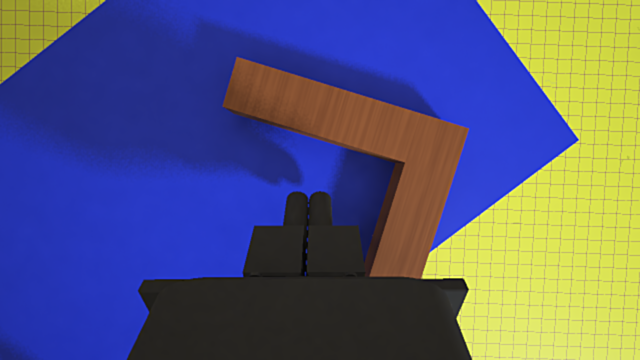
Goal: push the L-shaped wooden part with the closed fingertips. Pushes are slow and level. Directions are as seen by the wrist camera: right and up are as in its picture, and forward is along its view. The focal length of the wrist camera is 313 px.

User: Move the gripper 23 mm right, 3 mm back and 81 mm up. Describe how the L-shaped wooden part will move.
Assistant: It slides, and turns clockwise by about 20° (seen from above).
